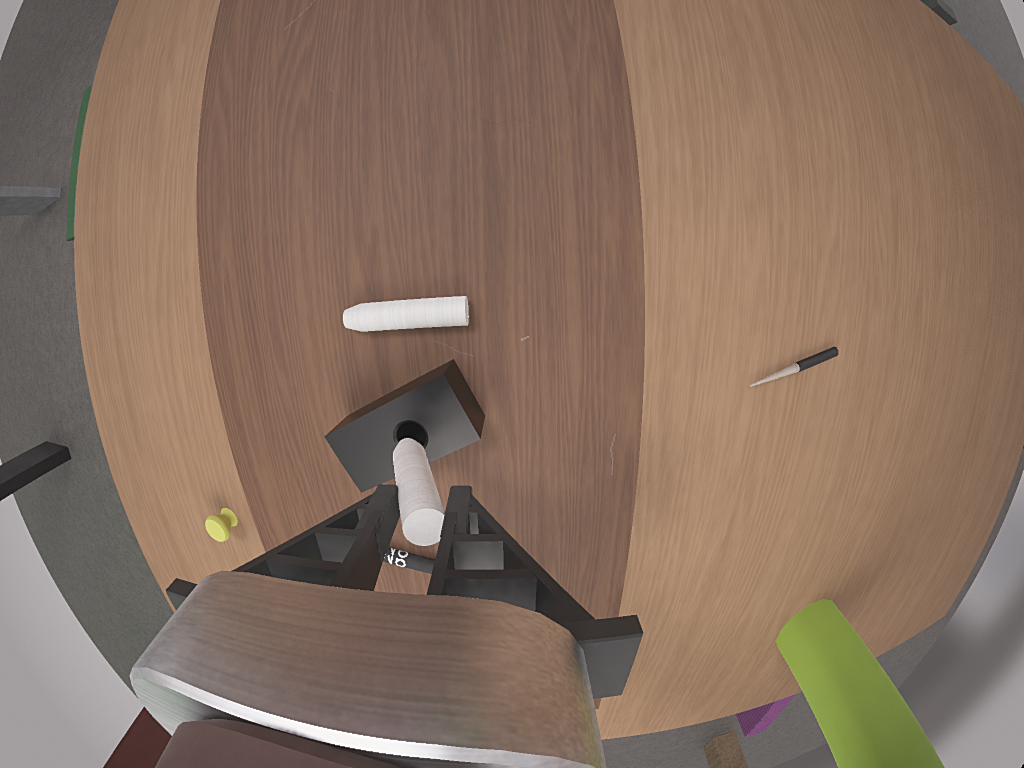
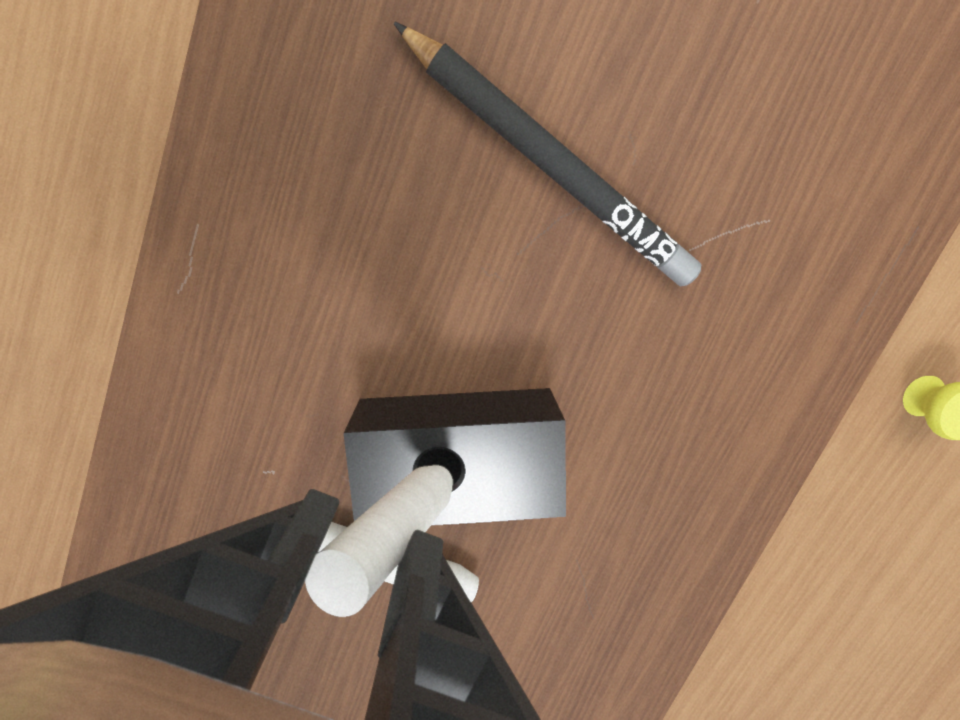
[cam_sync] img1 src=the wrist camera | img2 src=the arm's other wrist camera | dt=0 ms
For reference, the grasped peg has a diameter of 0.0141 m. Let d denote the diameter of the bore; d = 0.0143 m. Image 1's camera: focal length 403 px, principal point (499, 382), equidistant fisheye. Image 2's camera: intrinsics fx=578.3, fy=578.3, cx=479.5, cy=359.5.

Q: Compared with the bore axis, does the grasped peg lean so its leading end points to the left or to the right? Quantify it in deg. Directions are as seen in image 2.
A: right, 17.8°

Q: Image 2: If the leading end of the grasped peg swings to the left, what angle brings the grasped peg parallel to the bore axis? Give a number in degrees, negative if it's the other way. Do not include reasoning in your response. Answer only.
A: 17.8

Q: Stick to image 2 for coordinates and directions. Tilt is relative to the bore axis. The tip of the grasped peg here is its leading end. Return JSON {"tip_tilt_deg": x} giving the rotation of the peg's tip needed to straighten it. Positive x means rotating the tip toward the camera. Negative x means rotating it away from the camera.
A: {"tip_tilt_deg": 6.7}

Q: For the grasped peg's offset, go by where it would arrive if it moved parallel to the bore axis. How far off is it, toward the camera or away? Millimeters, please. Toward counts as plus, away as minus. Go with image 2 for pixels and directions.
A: +1.5 mm

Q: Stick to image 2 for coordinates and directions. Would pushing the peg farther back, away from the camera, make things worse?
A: No
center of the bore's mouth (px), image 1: (410, 437)
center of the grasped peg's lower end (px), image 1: (407, 447)
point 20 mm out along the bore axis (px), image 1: (399, 455)
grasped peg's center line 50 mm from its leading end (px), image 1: (420, 507)
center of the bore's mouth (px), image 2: (439, 471)
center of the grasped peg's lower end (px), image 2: (437, 480)
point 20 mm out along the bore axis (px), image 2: (437, 503)
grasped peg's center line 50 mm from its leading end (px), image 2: (362, 556)
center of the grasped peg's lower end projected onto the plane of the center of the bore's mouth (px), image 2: (438, 467)
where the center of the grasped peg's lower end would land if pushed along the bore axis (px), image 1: (412, 440)

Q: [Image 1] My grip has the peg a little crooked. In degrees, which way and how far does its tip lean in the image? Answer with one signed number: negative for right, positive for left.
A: 19.0°

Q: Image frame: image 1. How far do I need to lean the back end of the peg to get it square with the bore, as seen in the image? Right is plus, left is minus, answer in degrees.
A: -19.0°
